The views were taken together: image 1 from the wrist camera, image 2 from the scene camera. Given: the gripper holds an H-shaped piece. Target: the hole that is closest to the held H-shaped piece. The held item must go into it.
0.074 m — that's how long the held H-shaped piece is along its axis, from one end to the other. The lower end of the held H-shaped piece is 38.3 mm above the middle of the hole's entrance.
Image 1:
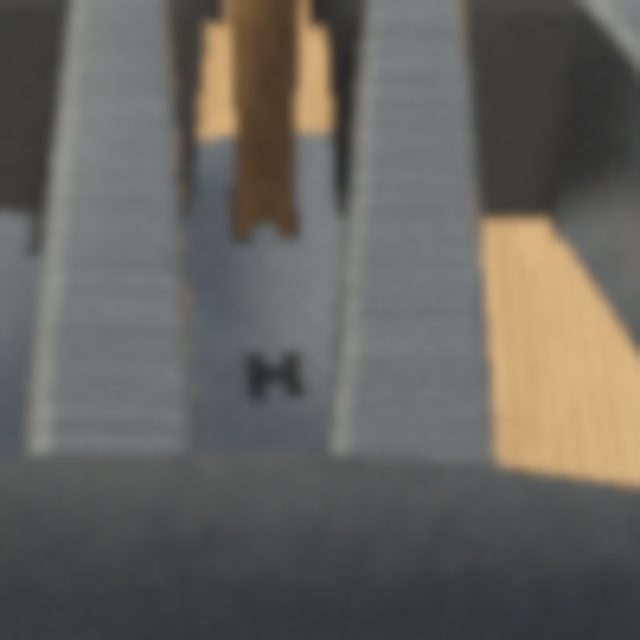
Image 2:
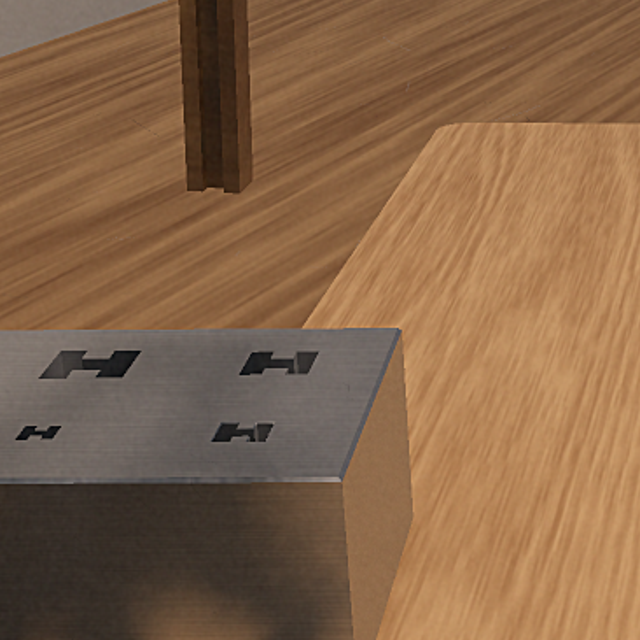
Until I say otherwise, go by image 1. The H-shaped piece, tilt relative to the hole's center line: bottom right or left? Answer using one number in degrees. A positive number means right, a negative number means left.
-2.8
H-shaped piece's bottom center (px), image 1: [263, 214]
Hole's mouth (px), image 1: [274, 374]
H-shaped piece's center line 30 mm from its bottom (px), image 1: [266, 48]
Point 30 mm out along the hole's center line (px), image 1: [266, 253]
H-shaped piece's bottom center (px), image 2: [220, 185]
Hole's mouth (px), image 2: [242, 431]
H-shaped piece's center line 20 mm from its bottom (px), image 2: [215, 47]
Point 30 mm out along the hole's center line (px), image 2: [225, 241]
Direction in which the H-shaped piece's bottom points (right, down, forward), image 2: [-0.04, 0.93, 0.37]
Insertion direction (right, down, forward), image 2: [0.01, 0.92, 0.38]
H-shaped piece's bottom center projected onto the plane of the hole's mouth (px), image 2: [242, 431]
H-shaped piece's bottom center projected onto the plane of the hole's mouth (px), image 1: [274, 374]

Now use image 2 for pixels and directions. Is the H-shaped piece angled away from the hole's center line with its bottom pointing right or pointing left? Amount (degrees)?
Left, 2.9 deg

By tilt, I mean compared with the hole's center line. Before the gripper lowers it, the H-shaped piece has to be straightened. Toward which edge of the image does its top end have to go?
Left

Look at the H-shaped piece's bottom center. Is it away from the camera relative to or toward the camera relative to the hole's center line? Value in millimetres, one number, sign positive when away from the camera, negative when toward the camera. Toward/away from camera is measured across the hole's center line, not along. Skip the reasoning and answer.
0.0
